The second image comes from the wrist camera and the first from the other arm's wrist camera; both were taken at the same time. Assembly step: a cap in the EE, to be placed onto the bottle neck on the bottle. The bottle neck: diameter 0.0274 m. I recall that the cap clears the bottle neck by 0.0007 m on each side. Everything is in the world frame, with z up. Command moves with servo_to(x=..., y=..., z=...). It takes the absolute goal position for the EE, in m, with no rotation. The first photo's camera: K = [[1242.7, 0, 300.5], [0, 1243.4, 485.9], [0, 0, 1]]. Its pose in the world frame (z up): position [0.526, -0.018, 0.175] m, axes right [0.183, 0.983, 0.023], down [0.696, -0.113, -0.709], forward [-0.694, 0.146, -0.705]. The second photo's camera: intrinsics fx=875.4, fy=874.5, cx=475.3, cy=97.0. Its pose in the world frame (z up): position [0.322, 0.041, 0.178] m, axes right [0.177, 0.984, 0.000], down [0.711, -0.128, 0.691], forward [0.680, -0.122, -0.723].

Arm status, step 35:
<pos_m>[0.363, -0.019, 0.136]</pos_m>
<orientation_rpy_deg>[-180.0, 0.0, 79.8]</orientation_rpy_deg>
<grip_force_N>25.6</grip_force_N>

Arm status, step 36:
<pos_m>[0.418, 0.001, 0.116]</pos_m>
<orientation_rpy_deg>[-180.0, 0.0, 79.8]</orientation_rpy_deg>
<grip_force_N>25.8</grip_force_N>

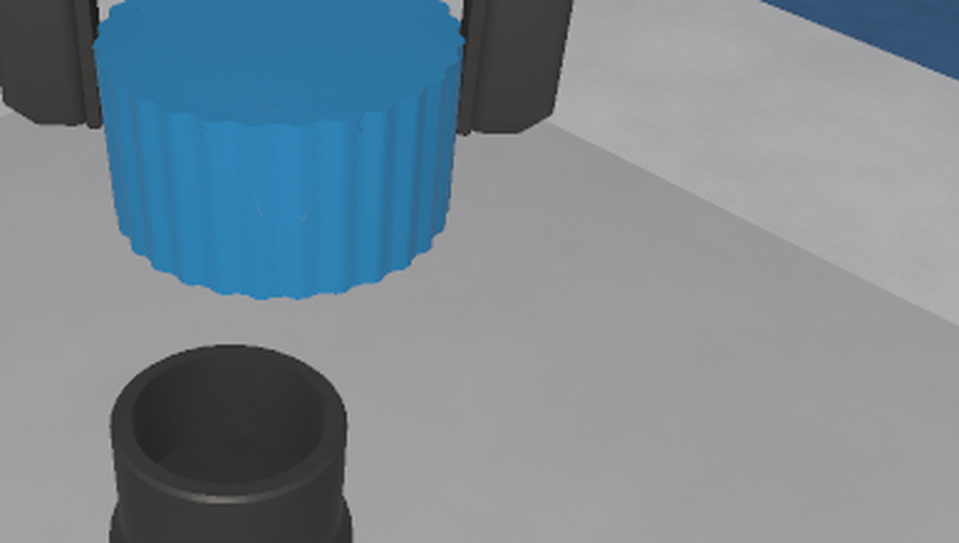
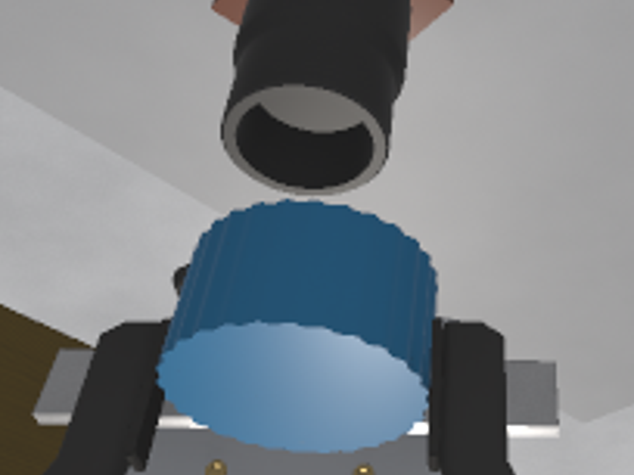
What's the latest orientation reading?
[-180.0, 0.0, 79.8]
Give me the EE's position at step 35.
[0.363, -0.019, 0.136]
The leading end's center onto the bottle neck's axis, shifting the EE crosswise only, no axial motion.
servo_to(x=0.419, y=-0.005, z=0.116)
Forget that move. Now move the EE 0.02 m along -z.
servo_to(x=0.418, y=0.001, z=0.096)
